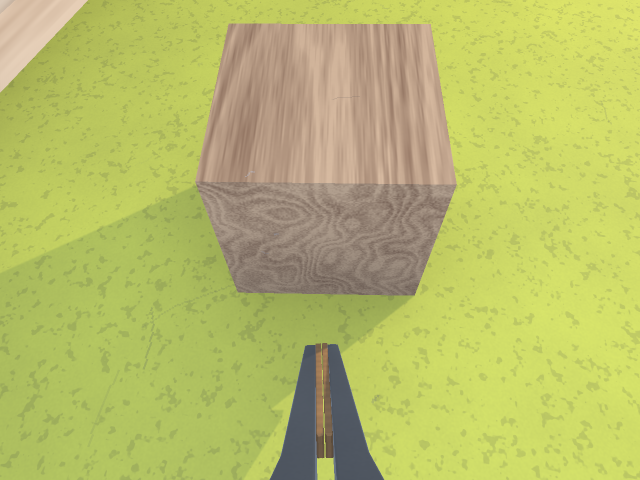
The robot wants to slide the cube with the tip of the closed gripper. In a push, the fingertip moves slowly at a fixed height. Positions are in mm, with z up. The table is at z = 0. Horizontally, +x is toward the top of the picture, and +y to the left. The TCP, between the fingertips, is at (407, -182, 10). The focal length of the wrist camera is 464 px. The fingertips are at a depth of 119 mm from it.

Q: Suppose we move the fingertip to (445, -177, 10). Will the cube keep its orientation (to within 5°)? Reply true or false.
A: false

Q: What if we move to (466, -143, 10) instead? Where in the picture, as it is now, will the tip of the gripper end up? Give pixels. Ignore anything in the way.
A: (201, 174)

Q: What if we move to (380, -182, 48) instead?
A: (319, 443)

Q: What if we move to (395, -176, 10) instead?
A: (296, 399)
